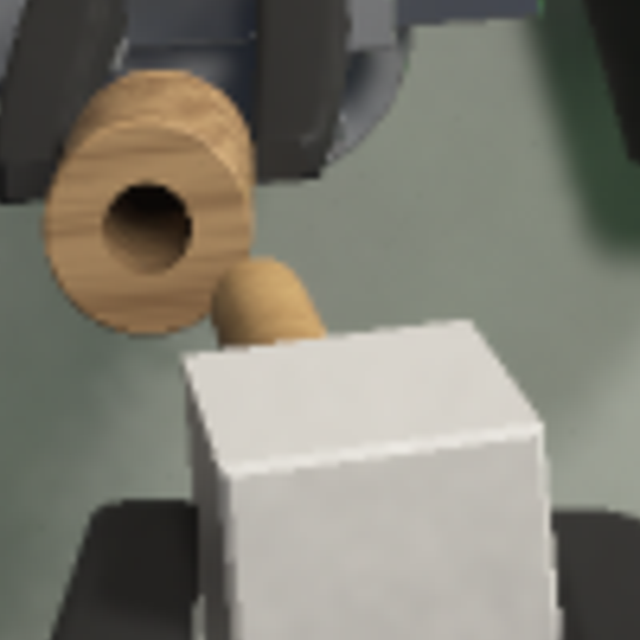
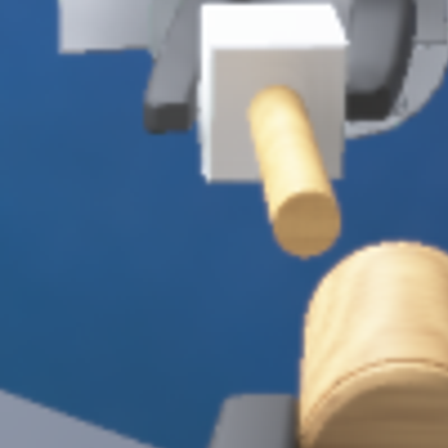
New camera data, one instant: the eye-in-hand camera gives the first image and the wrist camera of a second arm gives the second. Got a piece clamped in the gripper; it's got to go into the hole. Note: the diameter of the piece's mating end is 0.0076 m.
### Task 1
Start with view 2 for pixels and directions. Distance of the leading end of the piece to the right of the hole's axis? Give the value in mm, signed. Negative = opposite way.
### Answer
-9.8
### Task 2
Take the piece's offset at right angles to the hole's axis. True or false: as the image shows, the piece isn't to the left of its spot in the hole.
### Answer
False
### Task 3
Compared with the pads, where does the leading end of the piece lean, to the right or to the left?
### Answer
right
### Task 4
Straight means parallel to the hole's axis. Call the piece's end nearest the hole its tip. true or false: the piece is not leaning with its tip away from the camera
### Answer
true
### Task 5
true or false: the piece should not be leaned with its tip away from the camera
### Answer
false
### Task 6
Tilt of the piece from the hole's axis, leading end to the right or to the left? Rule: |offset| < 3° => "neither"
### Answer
right
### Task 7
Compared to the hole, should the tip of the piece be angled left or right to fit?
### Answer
Left.
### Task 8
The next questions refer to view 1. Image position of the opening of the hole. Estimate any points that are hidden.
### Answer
x=147, y=228
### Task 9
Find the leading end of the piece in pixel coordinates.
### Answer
x=258, y=308
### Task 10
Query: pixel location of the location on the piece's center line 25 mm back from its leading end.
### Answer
x=310, y=423
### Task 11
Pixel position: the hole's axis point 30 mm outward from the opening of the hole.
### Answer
x=126, y=331
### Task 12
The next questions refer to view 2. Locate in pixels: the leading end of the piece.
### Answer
x=307, y=223
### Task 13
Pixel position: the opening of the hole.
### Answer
x=400, y=333
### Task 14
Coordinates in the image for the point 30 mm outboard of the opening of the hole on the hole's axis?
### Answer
x=394, y=200
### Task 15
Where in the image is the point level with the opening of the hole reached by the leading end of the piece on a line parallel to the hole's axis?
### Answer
x=299, y=335
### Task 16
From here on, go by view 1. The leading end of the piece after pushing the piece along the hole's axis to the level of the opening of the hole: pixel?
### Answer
x=259, y=226
